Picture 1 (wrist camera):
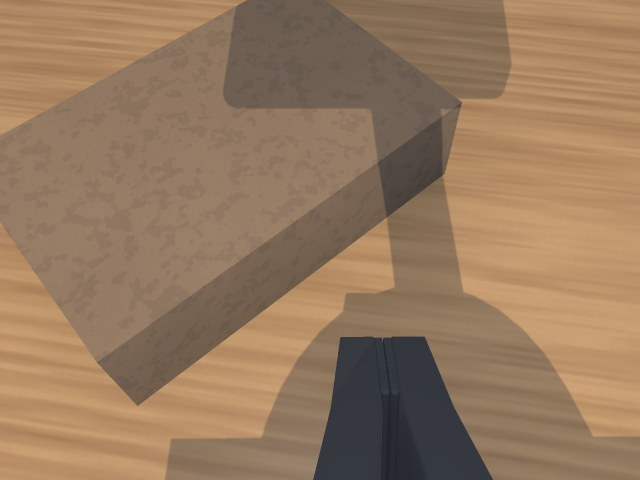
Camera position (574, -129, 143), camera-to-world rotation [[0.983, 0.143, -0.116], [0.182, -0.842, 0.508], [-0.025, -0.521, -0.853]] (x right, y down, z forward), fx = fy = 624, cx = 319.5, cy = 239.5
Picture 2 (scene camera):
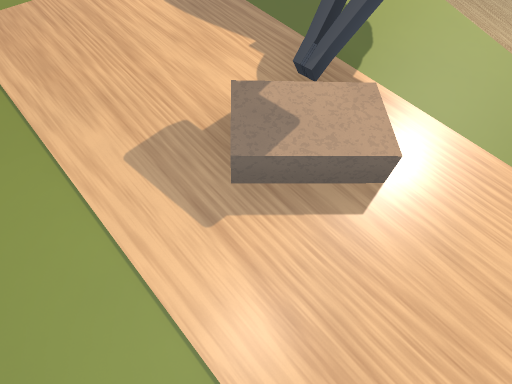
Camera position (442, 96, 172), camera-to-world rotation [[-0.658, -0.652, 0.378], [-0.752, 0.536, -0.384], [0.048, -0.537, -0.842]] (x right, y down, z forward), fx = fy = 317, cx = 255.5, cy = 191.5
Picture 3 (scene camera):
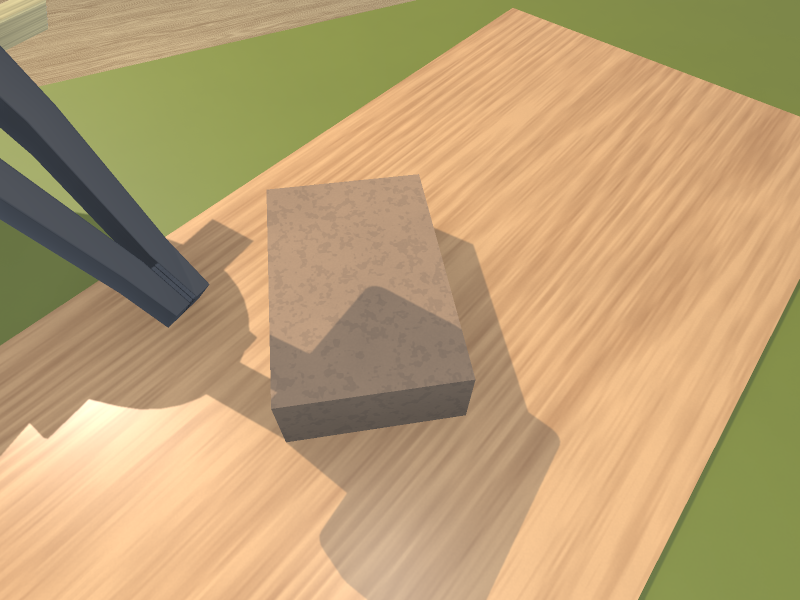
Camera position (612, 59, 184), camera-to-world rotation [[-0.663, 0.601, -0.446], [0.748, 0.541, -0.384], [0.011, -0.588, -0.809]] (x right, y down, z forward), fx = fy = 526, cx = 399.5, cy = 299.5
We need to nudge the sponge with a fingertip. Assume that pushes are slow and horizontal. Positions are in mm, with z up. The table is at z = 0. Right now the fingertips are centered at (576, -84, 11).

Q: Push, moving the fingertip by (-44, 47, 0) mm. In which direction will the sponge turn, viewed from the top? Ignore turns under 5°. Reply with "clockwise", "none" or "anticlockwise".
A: none

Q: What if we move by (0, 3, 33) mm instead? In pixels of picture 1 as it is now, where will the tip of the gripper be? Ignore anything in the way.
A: (394, 304)

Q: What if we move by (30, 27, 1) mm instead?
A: (524, 290)
